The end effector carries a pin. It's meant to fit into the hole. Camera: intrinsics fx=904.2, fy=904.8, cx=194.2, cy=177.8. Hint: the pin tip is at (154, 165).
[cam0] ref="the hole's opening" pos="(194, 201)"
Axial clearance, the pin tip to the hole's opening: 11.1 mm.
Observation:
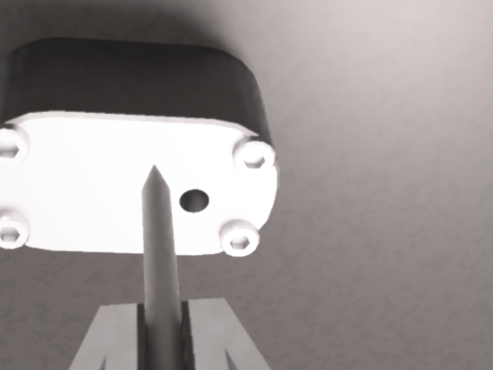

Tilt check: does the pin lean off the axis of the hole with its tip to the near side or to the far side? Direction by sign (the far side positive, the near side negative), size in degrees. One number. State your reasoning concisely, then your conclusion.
If it were straight, the pin would be seen about 36° from end-on
It's seen about 36° from end-on
Its tail end leans 36 - 36 = 0°
So: 0

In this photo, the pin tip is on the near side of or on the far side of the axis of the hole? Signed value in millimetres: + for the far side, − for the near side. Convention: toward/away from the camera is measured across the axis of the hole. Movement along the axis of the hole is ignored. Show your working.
Tip at (154, 165), hole at (194, 201)
Gap along the axis ≈ 11.1 mm
Pushed straight in, it lands at (151, 123)
Its miss has a component of 81.4 px to the near side
Scale that way ≈ 5.13 px/mm
Offset = 81.4 / 5.13 = 15.9 mm
So: -15.9

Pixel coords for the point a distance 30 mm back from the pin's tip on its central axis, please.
(163, 317)

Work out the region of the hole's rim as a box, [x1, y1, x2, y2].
[178, 188, 210, 213]

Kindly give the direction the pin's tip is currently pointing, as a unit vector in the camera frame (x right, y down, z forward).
[-0.07, -0.60, 0.80]

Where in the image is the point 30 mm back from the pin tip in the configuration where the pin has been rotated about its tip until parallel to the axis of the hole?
(163, 317)
